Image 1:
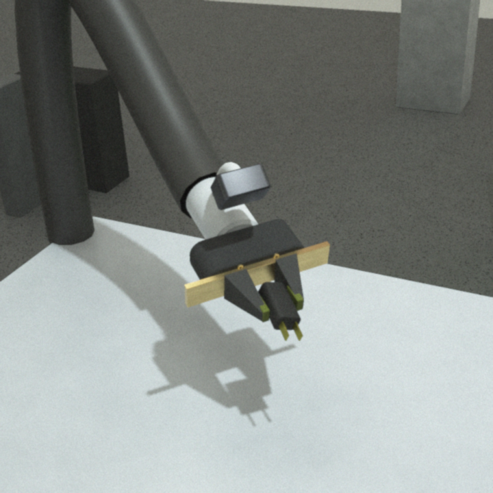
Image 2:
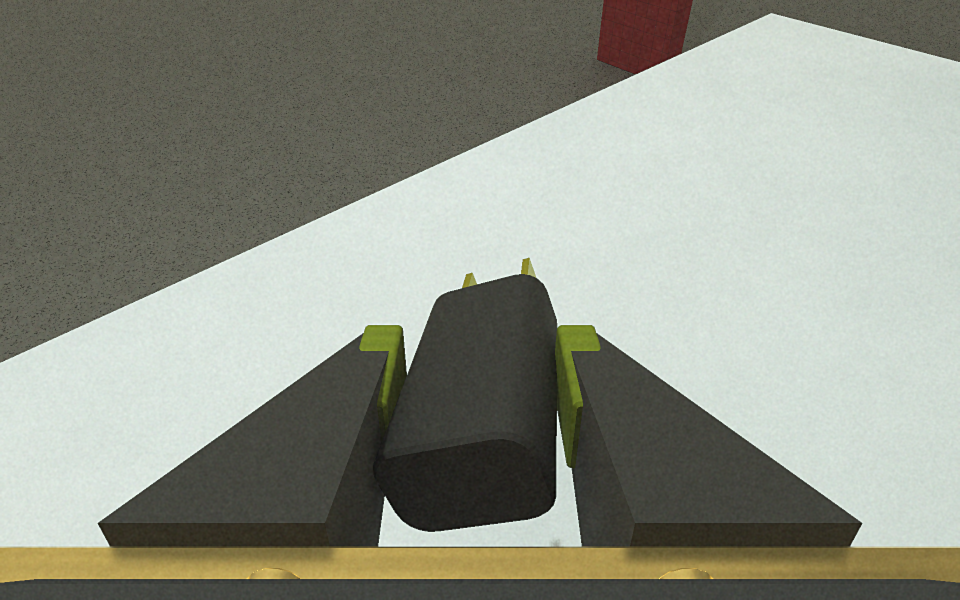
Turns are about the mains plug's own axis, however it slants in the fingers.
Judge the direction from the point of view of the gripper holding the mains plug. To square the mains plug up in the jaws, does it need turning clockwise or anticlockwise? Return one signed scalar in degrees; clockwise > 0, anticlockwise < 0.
20
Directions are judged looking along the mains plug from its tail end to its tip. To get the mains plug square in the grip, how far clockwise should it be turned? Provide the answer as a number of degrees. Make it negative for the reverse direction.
20
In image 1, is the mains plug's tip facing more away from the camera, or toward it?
Toward
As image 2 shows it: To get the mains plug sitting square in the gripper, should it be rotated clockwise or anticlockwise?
Clockwise
